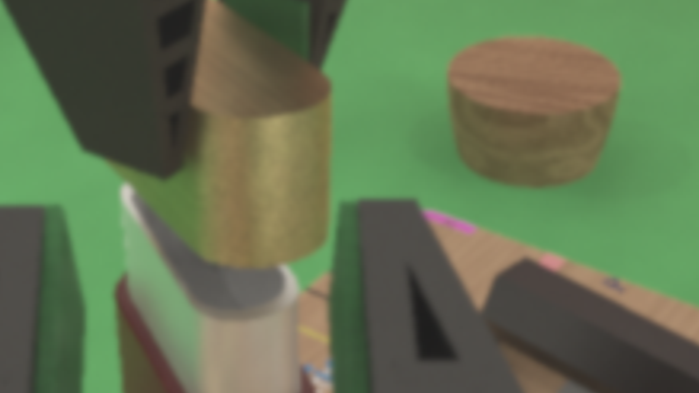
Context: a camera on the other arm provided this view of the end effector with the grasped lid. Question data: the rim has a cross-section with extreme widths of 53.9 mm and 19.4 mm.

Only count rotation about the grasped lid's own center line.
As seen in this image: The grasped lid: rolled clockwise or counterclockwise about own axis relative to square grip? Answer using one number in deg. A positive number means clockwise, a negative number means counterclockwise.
27
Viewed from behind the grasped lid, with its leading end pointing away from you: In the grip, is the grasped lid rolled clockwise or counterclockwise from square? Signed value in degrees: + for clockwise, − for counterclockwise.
27
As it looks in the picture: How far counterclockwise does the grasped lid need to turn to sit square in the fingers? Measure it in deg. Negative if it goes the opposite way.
27
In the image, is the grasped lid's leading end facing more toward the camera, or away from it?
away
